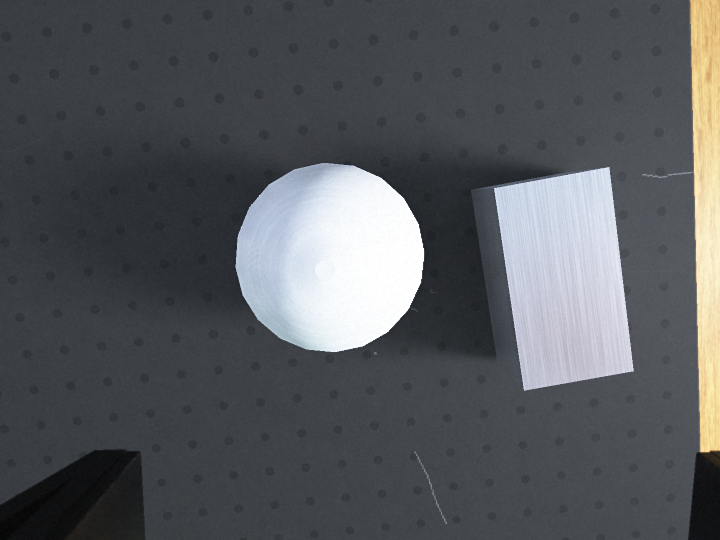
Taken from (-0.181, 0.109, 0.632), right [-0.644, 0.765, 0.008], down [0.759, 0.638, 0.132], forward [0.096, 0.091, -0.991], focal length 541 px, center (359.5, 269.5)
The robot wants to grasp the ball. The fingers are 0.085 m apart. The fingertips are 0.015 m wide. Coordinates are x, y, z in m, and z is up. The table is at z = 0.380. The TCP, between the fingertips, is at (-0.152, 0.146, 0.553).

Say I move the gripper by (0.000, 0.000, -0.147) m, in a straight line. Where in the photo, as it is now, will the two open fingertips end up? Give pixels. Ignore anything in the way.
(278, 306) and (478, 307)

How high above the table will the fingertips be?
0.026 m

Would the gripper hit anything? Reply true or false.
true
